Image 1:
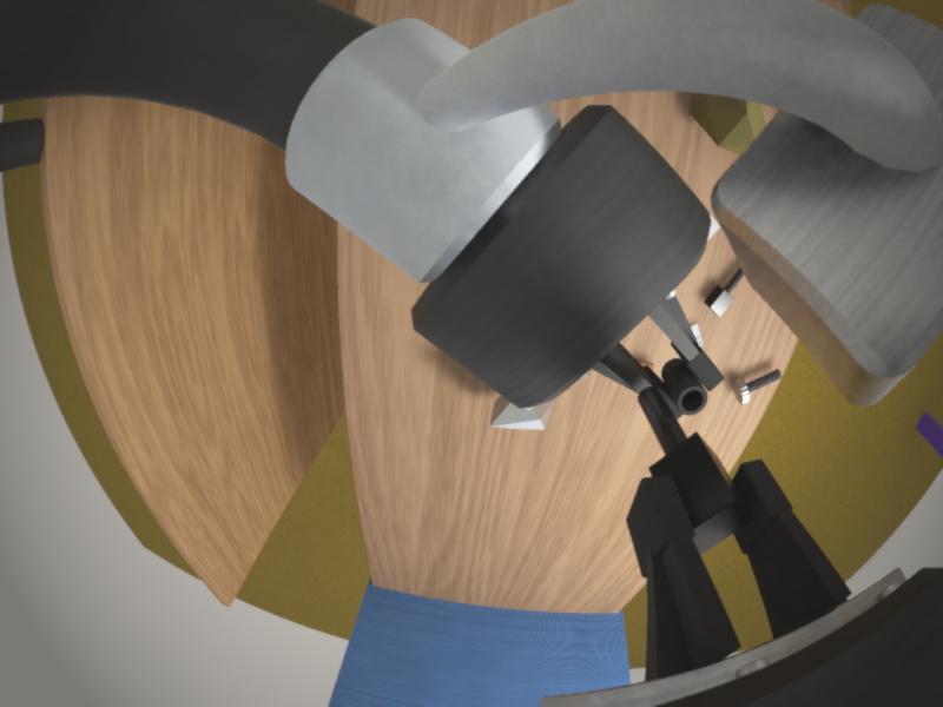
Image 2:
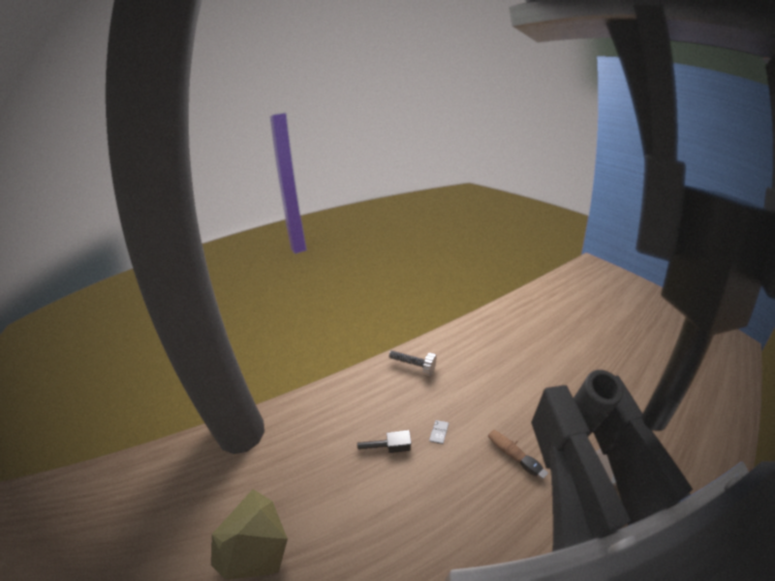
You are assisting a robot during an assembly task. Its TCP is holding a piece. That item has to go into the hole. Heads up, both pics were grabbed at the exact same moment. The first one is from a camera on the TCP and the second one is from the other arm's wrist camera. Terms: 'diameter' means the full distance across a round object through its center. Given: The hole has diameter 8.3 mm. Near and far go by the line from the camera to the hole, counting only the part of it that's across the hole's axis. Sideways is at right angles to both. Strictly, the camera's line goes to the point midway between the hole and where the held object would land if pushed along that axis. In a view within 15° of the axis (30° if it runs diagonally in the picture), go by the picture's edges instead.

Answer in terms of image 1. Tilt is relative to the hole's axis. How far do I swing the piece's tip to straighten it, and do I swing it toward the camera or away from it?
12°, away from the camera
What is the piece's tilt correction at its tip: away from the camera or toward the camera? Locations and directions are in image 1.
The tip needs 12° away from the camera.
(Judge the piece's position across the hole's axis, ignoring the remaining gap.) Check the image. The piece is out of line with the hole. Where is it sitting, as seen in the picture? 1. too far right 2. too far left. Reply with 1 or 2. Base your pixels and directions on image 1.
2
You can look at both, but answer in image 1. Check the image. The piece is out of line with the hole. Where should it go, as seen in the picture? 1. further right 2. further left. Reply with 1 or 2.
1
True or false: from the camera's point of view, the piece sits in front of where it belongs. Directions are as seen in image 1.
True
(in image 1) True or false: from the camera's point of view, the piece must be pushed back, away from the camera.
True
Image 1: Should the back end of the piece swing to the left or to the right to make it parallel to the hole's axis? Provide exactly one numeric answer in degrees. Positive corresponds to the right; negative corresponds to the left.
-4
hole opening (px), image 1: (692, 401)
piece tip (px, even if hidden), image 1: (647, 395)
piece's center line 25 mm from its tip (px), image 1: (676, 446)
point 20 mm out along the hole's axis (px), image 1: (710, 432)
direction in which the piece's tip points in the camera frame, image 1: [0.03, -0.49, 0.87]
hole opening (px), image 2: (605, 386)
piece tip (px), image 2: (653, 421)
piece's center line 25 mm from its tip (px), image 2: (694, 339)
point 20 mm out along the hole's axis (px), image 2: (639, 332)
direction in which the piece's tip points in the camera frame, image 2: [0.09, 0.90, 0.43]
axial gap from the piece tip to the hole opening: 0.8 mm
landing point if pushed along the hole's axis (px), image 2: (651, 423)
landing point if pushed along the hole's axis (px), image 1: (647, 394)
